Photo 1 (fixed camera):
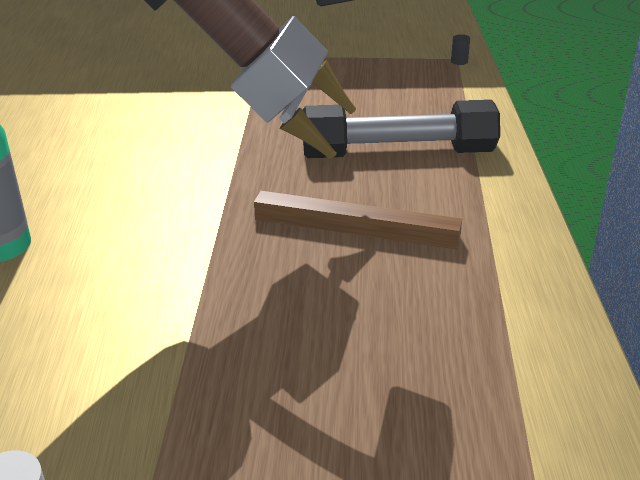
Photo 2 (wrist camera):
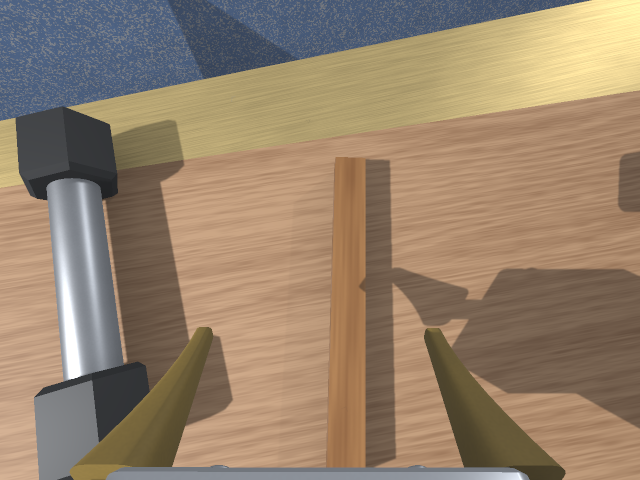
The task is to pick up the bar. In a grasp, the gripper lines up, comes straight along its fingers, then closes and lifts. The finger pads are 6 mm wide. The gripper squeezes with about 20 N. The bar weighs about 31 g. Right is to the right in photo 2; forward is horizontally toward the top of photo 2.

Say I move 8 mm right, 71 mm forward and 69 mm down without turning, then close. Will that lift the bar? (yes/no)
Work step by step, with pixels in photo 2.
Open fingertips: (272, 205) and (391, 205)
Their height above the table: 8 mm
Way in: clear.
The fingers overlap it by 17 mm from their tips.
Width at the pads: 18 mm
Once gripped, the pads press on it head-on.
Weight: about 31 g
Center of mass: (347, 303)
The pads can hold that.
Answer: yes

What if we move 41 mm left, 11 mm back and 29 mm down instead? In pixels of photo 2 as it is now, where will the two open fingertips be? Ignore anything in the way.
(133, 359) and (304, 360)

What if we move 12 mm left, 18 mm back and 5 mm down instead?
(176, 389) and (387, 390)

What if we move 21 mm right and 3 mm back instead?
(275, 340) and (488, 341)

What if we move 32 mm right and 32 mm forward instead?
(311, 239) and (508, 240)

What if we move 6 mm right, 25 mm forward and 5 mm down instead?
(240, 260) and (431, 261)

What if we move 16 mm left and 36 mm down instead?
(202, 330) and (362, 331)
